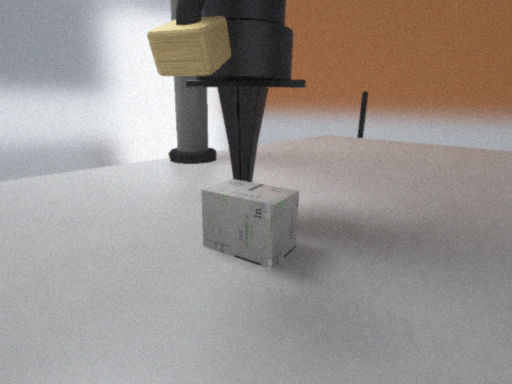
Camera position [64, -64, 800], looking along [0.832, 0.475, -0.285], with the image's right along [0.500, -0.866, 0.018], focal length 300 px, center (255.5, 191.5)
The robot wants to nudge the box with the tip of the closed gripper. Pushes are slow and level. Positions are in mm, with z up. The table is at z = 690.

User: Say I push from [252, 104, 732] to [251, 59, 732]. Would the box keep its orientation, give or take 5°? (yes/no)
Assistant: yes
